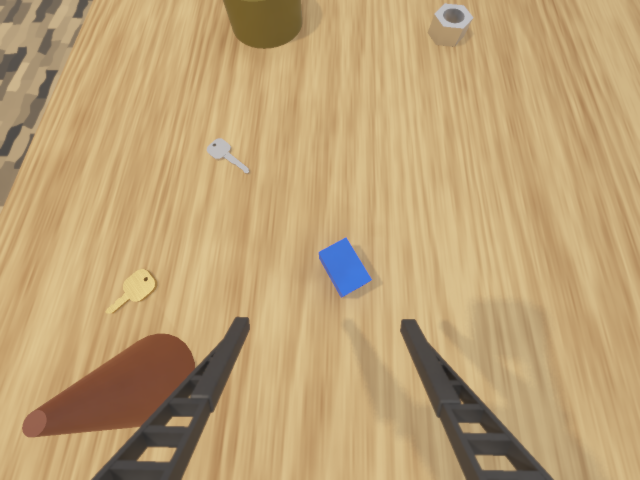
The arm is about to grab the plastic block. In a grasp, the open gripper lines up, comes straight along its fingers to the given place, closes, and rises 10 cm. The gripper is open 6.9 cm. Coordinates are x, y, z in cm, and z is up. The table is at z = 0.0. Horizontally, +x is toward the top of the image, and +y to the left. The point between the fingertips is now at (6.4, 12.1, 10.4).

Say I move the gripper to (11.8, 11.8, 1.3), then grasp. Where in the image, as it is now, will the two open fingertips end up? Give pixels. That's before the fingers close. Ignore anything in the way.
(288, 254) and (367, 254)

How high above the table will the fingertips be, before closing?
1.3 cm

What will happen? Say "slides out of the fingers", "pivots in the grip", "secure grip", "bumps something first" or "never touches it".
secure grip

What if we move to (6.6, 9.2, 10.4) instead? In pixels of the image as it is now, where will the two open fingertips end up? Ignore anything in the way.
(312, 320) and (463, 322)

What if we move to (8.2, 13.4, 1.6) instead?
(266, 295) and (350, 296)

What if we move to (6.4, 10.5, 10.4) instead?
(284, 323) and (435, 325)

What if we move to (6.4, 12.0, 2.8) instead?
(280, 318) and (371, 319)

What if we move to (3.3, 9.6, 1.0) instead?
(312, 359) and (400, 360)

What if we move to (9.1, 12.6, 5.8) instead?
(265, 278) and (368, 279)

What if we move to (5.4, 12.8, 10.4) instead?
(231, 347) and (385, 349)

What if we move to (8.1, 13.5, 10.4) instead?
(223, 286) and (367, 288)
